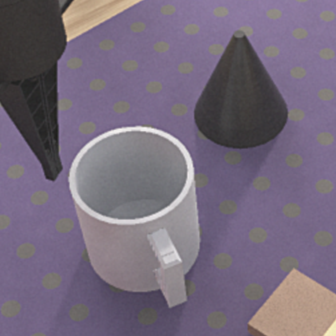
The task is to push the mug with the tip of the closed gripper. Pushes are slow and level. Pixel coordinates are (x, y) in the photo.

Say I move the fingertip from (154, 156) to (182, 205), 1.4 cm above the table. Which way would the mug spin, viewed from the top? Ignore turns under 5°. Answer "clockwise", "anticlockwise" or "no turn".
clockwise
